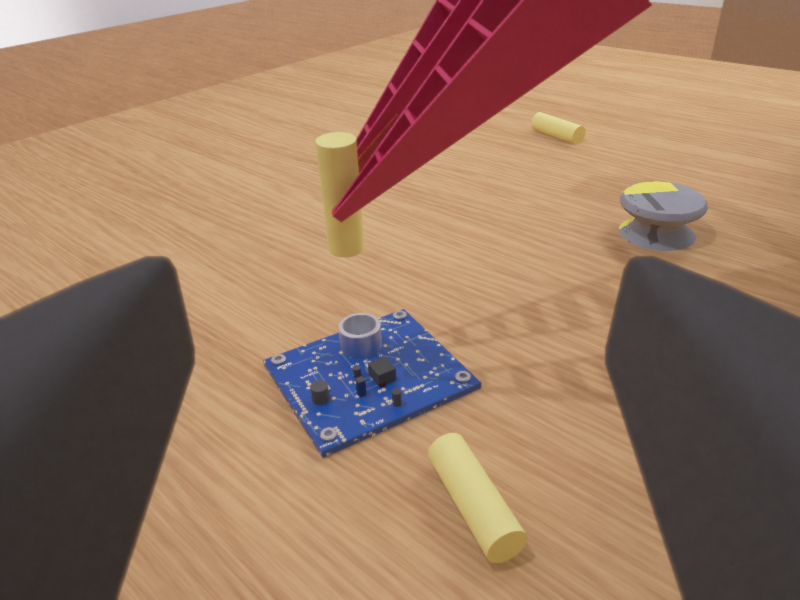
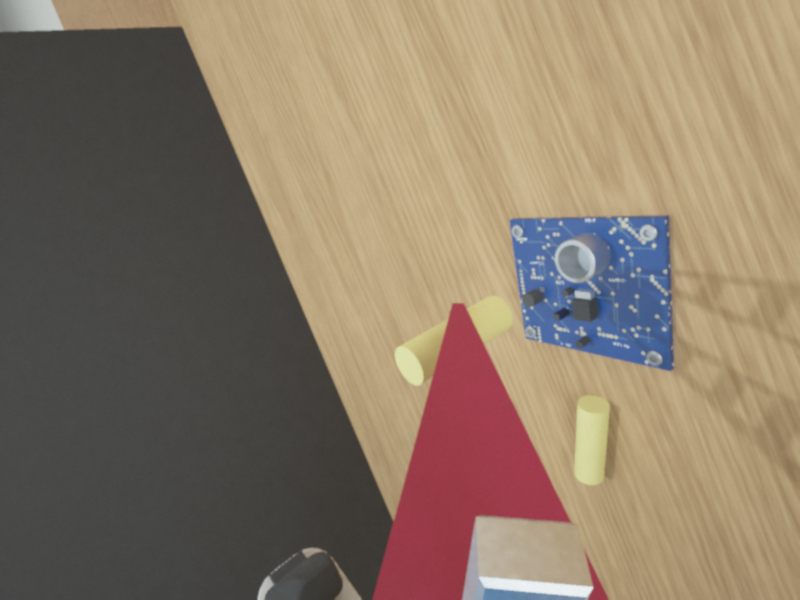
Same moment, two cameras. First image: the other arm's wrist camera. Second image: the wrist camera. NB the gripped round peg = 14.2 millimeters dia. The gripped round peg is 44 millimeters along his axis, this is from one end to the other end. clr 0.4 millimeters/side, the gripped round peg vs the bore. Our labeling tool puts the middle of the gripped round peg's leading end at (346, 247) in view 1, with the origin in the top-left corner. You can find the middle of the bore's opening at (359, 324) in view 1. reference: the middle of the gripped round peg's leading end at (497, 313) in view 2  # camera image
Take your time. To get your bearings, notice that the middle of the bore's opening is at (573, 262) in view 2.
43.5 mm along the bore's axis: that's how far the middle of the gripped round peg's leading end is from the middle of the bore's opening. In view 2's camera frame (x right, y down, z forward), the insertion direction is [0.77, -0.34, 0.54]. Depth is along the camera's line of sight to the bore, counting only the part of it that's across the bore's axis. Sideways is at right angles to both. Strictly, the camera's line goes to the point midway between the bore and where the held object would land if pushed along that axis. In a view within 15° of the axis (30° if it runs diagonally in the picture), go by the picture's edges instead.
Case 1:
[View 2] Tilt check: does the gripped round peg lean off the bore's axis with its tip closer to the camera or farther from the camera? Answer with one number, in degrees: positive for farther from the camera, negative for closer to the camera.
-2
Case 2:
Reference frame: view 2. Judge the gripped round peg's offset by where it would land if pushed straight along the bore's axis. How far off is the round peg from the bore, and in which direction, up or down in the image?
3.4 mm down
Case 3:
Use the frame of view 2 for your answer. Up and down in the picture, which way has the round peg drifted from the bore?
Down
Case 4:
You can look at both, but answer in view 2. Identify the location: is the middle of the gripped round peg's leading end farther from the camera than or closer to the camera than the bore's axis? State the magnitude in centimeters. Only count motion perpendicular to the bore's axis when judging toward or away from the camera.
0.79 cm farther
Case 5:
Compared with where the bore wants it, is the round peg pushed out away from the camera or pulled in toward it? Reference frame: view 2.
Pushed out
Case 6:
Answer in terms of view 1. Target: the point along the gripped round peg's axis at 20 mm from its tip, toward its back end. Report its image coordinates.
(342, 202)
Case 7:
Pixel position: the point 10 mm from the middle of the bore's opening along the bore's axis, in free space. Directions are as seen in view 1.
(357, 305)
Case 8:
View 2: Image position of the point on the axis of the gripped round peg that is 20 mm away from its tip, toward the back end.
(460, 335)
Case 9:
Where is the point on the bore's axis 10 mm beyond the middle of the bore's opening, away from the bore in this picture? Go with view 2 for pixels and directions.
(559, 269)
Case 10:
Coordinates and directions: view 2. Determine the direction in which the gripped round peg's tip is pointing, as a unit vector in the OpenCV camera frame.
[0.77, -0.38, 0.52]
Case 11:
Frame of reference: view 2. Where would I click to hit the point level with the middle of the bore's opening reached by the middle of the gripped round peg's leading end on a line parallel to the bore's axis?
(564, 276)
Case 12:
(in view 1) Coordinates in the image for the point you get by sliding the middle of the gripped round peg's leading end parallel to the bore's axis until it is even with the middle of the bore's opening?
(355, 336)
